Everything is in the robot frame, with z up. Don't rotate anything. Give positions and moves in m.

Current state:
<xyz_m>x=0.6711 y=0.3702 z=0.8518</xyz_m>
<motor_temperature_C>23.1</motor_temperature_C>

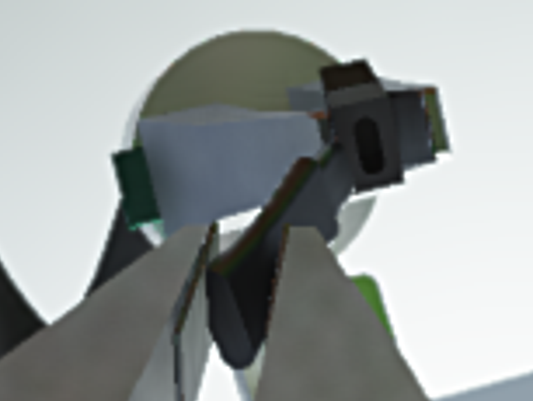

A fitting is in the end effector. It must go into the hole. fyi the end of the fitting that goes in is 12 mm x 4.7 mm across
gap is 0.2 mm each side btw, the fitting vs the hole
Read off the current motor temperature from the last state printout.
23.1 C
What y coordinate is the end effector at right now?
0.3702 m
